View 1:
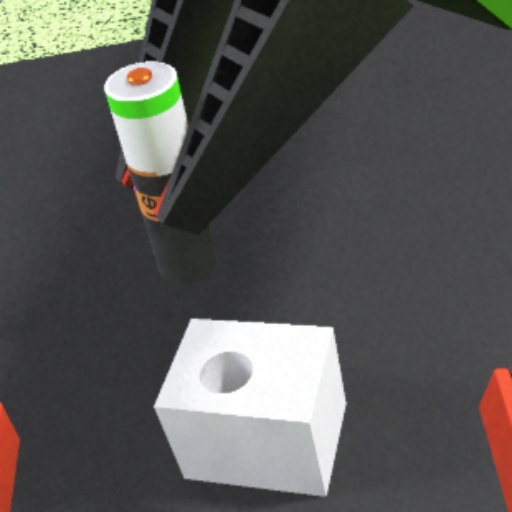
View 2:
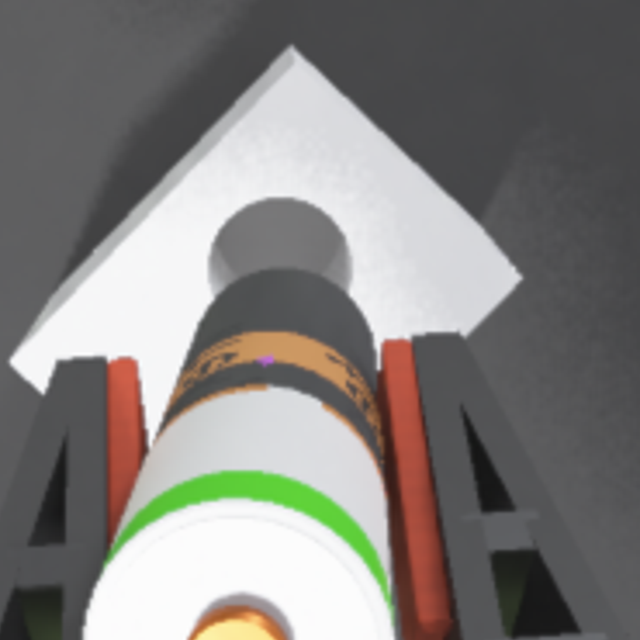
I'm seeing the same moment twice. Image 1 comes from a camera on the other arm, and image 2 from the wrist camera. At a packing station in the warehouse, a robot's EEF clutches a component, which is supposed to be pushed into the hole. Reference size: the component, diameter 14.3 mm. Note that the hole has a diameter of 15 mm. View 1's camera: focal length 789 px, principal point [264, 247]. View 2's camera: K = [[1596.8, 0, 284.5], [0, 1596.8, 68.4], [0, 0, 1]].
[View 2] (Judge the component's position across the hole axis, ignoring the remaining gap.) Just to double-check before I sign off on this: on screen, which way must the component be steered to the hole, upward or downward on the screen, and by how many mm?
Downward, 1 mm
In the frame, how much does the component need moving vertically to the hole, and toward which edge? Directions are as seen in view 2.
1 mm, toward the bottom edge
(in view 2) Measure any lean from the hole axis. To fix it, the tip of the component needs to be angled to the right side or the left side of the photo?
It needs to be angled to the left side.
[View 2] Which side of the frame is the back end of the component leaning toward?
Left
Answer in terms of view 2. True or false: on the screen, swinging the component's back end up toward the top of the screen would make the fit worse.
False
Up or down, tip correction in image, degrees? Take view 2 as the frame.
Down 2°
